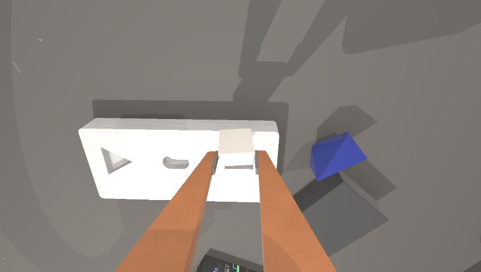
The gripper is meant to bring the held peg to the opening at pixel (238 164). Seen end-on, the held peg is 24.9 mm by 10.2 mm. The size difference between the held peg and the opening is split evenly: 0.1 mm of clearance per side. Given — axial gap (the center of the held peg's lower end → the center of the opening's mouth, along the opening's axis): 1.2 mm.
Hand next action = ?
Tilt the held peg's back end 5° left and 2° toward the camera, pivoting on its leading end. Turn it 2° clockwise, as seen from its back end. Move the held peg 5.0 mm right and 29.5 mm away from the camera. Then guide it straight in.
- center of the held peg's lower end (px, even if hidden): [235, 133]
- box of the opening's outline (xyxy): [224, 158, 253, 169]
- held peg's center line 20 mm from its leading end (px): [236, 147]
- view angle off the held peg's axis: 29°
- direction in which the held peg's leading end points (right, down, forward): [-0.04, -0.49, 0.87]
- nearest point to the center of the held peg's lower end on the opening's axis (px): [238, 164]
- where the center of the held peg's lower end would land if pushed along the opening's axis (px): [235, 133]
